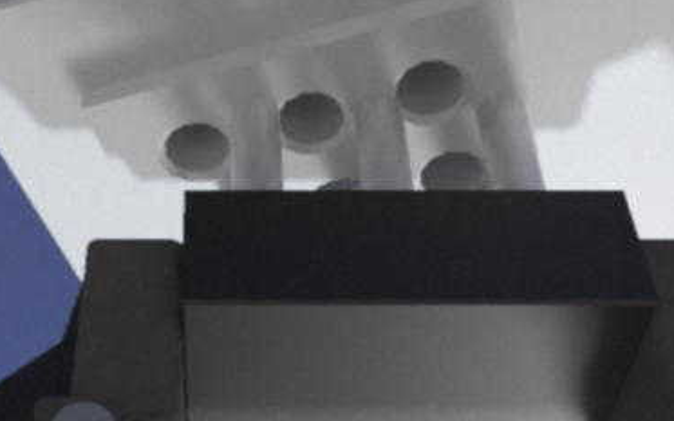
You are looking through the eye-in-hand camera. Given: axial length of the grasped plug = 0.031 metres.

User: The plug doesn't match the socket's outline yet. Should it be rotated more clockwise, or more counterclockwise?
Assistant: It should be rotated more counterclockwise.

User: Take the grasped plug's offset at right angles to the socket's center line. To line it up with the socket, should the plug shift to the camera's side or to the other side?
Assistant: the other side

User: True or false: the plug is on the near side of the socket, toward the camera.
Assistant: True

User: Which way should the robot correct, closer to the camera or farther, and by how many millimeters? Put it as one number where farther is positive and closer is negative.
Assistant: +0.6 mm

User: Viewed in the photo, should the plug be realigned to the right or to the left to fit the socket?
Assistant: Left

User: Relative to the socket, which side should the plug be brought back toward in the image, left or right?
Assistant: Left

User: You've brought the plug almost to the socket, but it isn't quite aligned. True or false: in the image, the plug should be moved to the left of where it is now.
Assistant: True
